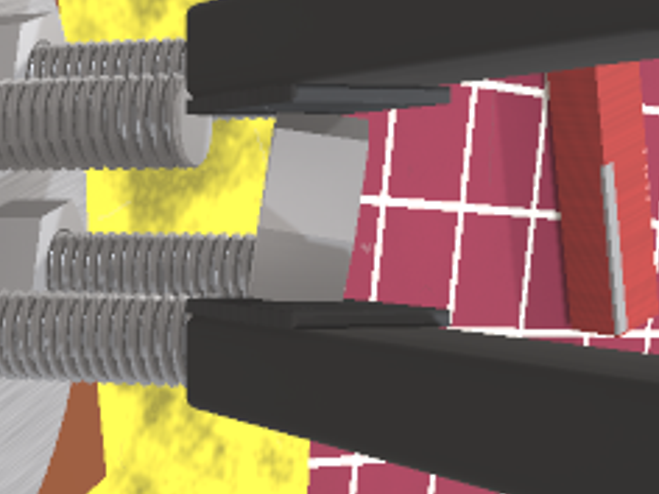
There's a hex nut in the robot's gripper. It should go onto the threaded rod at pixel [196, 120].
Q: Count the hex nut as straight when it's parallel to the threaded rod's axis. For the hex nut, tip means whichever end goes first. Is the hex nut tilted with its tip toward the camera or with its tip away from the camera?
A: It's tilted 18° with its tip toward the camera.

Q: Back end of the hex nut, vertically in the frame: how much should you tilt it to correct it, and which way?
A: 9°, up

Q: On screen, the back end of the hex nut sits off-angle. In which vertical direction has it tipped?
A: Down

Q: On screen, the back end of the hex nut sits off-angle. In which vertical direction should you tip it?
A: Up

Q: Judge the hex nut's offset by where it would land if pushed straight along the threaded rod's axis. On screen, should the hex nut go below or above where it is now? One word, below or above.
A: above

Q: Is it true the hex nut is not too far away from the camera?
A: Yes

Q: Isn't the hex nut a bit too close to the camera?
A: Yes

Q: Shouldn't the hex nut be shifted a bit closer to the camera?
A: No
